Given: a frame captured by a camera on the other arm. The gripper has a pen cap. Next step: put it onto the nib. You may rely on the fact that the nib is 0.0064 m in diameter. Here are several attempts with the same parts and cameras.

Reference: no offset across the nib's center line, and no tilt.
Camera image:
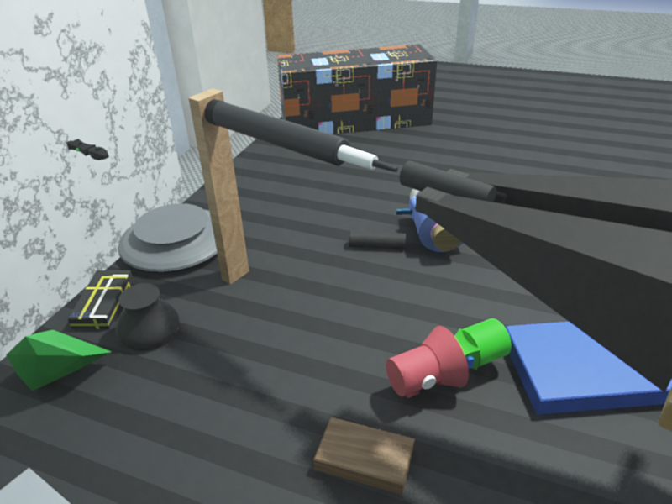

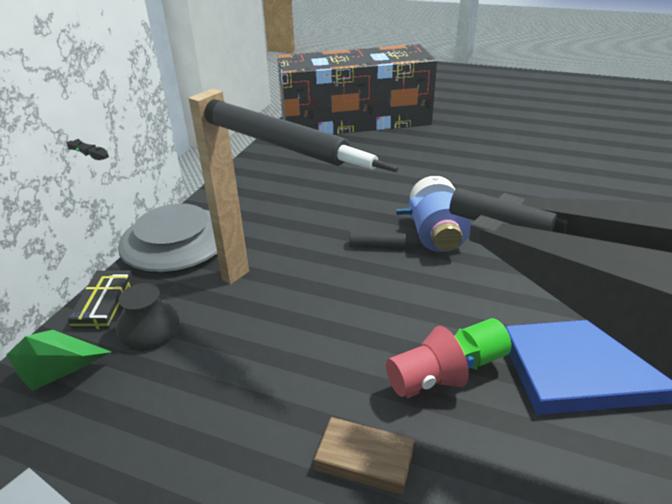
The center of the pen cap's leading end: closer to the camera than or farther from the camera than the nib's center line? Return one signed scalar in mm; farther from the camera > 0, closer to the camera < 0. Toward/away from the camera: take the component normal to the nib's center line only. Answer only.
-0.6
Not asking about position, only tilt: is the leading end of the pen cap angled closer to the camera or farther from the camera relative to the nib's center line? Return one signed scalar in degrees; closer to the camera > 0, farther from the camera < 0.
5
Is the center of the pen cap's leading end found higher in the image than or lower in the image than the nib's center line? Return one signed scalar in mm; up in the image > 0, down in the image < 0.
-4.4
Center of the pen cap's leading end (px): [454, 200]
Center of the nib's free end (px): [396, 170]
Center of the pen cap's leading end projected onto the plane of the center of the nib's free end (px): [392, 180]
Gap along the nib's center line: 27.6 mm

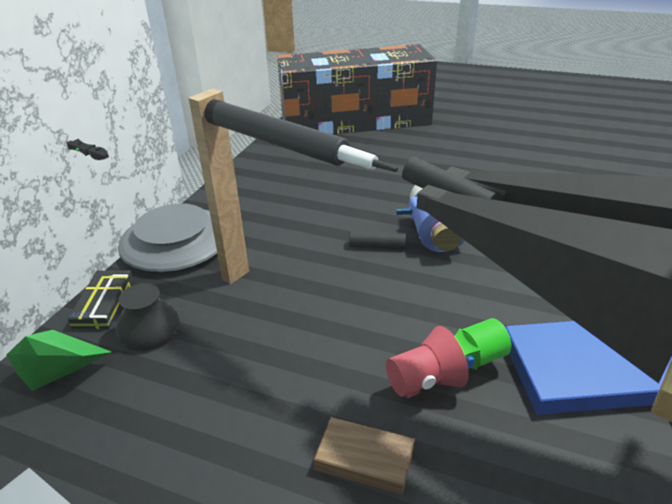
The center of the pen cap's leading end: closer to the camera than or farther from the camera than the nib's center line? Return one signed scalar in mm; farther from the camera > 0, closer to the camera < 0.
3.3
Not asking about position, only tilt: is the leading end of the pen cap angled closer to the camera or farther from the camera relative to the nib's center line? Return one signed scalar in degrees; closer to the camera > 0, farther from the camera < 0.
6
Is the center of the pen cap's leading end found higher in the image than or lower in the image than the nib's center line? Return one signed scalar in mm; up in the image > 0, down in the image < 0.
2.2
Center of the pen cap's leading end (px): [408, 167]
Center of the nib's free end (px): [396, 170]
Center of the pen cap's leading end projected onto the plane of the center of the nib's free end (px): [402, 165]
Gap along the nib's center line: 2.9 mm
